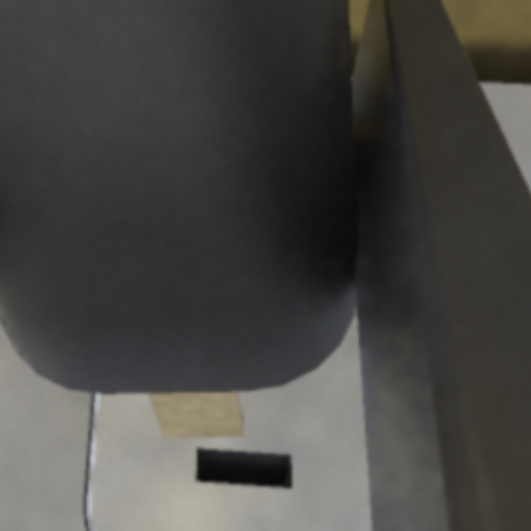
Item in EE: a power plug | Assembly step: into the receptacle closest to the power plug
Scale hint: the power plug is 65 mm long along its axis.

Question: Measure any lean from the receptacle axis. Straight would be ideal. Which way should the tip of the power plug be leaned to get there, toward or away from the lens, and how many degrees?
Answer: Toward the lens, 3.7°
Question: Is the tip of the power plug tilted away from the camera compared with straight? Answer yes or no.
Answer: yes
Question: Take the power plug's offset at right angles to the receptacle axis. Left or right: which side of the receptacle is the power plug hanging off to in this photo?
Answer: left
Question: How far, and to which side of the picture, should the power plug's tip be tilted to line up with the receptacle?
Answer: 8.1° to the left
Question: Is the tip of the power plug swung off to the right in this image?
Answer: Yes.
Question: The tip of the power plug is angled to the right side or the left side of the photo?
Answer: It is angled to the right side.
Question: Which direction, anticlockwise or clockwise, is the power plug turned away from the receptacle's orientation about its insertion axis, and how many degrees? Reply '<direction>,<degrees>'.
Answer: anticlockwise,1.5
